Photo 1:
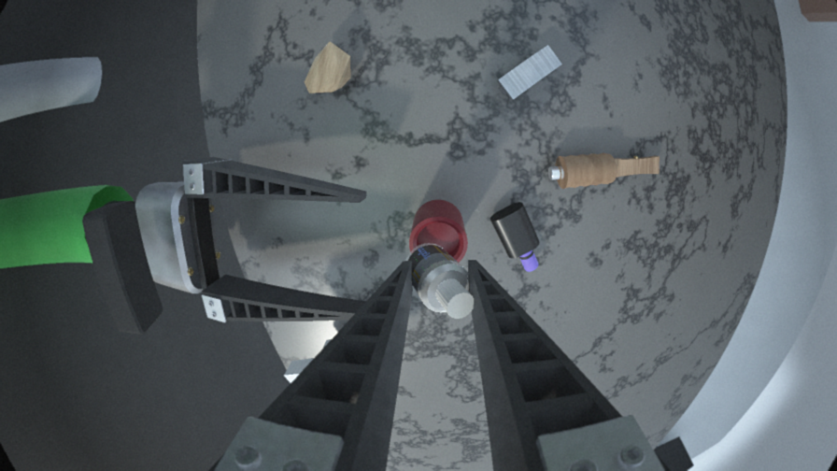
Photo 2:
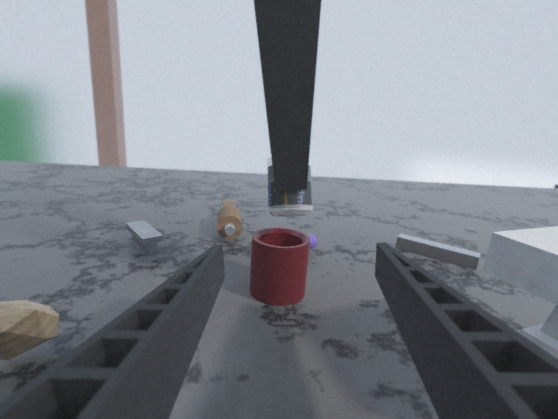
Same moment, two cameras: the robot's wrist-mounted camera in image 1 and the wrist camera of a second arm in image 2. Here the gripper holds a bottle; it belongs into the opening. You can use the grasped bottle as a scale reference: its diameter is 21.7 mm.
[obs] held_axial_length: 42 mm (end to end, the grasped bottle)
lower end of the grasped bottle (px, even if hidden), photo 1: (425, 263)
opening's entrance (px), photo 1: (438, 244)
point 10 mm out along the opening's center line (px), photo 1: (438, 253)
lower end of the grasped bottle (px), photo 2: (290, 215)
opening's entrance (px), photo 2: (281, 236)
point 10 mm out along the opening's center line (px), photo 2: (282, 218)
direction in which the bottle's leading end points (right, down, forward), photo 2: [0.03, 1.00, -0.07]
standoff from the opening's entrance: 13.7 mm
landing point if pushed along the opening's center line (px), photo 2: (288, 241)
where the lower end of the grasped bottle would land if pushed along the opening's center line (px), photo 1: (426, 250)

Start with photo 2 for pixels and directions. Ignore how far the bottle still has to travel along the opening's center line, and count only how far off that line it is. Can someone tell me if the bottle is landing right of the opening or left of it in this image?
It's landing right of it.

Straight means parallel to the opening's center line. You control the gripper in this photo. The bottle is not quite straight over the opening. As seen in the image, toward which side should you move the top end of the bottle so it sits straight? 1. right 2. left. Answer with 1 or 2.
1

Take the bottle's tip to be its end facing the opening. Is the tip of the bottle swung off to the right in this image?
Yes.

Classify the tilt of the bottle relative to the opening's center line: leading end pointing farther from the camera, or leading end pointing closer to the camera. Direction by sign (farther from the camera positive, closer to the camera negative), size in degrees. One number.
-19

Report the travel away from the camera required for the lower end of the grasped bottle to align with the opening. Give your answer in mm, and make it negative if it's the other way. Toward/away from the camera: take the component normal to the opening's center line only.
5.9

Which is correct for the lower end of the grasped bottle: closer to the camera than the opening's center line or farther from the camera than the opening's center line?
closer

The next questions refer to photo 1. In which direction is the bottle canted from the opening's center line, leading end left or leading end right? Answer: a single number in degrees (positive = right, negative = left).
-20

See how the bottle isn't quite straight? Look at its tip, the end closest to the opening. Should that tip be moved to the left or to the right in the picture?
Right

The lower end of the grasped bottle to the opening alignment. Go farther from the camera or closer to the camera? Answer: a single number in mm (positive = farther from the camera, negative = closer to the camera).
-3.8

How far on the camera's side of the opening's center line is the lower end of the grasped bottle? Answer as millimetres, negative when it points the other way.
-3.8
